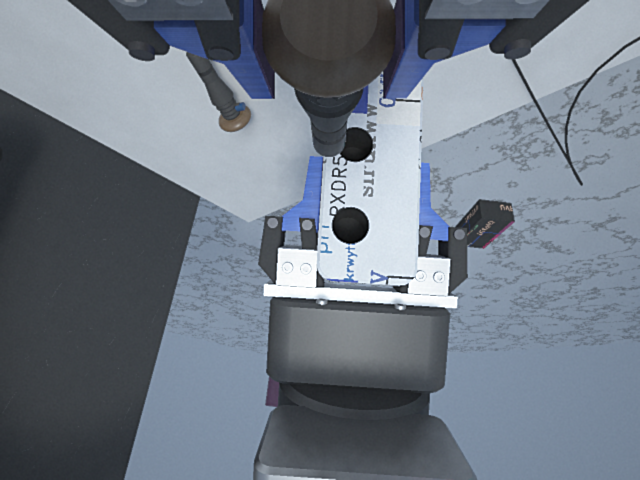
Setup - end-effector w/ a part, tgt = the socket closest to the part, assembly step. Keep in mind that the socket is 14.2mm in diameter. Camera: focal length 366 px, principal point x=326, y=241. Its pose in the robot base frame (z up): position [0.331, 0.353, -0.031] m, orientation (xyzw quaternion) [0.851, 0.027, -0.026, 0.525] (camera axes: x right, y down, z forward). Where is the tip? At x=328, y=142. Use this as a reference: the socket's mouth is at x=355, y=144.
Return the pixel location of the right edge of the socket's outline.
x=372, y=146
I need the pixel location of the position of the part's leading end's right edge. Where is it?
x=344, y=143
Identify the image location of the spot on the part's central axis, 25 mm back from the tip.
x=328, y=113
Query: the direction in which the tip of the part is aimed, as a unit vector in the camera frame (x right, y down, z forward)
[0.01, 0.11, 0.99]
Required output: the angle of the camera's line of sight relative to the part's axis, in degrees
21.8
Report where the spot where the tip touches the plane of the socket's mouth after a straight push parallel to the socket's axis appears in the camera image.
x=328, y=143
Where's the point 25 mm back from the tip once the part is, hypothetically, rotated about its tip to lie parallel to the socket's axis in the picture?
x=329, y=112
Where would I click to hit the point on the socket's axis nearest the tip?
x=355, y=142
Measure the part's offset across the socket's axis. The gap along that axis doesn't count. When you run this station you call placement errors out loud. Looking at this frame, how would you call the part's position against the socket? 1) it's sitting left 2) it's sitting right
1
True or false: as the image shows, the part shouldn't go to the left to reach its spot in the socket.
True
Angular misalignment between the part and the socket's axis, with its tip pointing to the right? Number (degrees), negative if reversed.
0.1
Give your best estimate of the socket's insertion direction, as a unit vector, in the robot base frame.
[0.00, -0.94, -0.33]
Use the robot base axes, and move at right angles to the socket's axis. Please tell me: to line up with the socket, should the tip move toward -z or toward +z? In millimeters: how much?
0.5 mm -z
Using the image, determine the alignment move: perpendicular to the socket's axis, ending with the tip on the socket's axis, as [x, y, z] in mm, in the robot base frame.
[10.6, 0.2, -0.5]
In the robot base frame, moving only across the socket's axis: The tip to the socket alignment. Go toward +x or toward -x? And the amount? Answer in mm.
10.6 mm +x
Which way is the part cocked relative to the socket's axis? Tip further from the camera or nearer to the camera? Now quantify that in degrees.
0.7° further
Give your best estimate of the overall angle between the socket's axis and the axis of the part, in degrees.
0.7
